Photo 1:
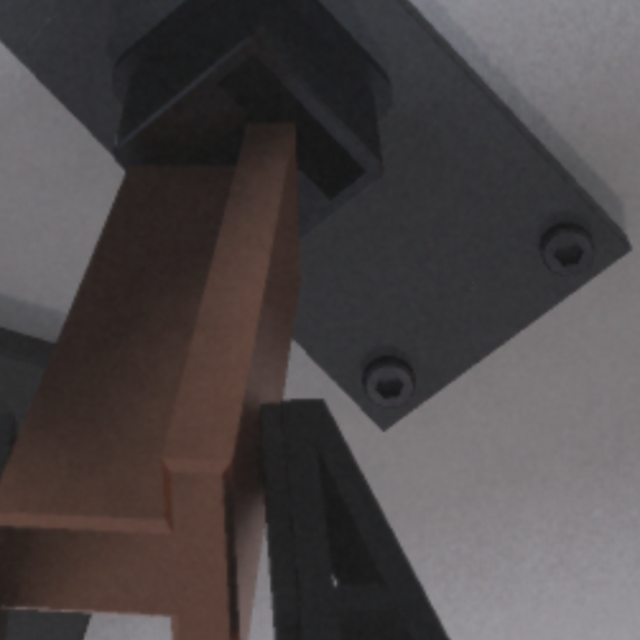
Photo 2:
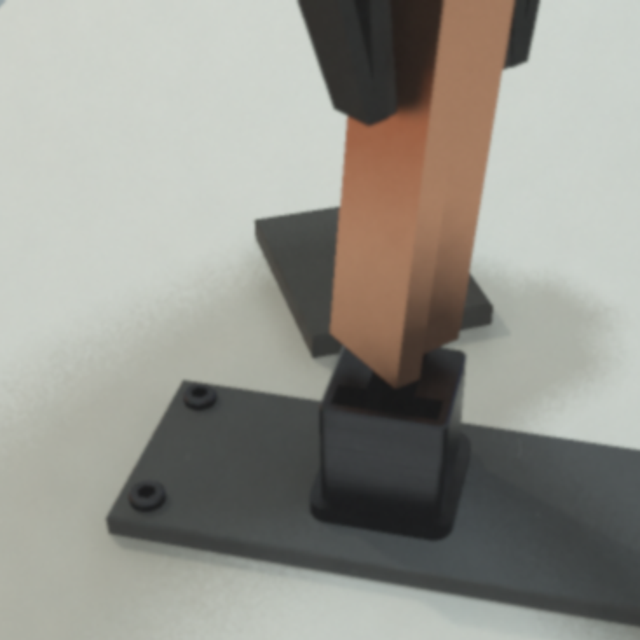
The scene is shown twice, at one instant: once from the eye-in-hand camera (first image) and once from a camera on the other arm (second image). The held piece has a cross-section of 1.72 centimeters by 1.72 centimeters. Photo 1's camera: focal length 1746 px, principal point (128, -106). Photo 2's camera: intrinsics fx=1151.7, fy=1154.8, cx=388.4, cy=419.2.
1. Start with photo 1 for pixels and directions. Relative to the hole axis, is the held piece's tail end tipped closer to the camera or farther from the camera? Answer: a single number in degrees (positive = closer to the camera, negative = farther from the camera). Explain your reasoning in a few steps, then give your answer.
If it were straight, the held piece would be seen about 26° from end-on
It's seen about 25° from end-on
Its tail end leans 26 - 25 = 1° closer to the camera, so its leading end points farther from the camera
Final answer: 1

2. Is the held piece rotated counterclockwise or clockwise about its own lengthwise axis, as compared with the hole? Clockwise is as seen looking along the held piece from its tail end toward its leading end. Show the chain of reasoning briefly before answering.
Across its leading end, its midline runs from (137, 197) to (292, 199)
Matched to the hole, that would run from (157, 243) to (272, 153)
So it's rolled about 40° clockwise
Final answer: clockwise

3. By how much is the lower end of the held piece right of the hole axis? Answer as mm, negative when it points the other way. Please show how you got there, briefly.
Leading end at (214, 198), hole at (247, 163)
Gap along the axis ≈ 3.5 mm
Pushed straight in, it lands at (215, 183)
Its miss has a component of 30.6 px left
Scale that way ≈ 9.63 px/mm
Offset = 30.6 / 9.63 = 3.2 mm
Final answer: -3.2

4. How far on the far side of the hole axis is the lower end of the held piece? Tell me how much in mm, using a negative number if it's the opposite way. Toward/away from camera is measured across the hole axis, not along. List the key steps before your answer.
Photo 1: leading end at (214, 198), hole at (247, 163)
Photo 2: leading end at (403, 346), hole at (394, 378)
Let g be the gap along the axis, d the offset away from photo 1's camera, and s the offset to the right in photo 1
s ≈ -3.2 mm
In photo 1 it looks 3.7 mm out along the axis: 0.42 g + 0.91 d + 0.02 s = 3.7
In photo 2 it looks 5.2 mm out along the axis: 0.78 g + 0.52 d - 0.34 s = 5.2
Solving: g = 3.6 mm, d = 2.5 mm
Final answer: 2.5

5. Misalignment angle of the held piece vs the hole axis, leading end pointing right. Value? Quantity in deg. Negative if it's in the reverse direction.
4
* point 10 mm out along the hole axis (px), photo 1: (245, 206)
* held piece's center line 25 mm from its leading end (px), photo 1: (182, 314)
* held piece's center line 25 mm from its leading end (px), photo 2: (420, 211)
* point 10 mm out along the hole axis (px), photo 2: (396, 328)
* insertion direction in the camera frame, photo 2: [-0.02, 0.76, 0.65]
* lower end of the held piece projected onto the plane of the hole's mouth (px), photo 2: (402, 363)
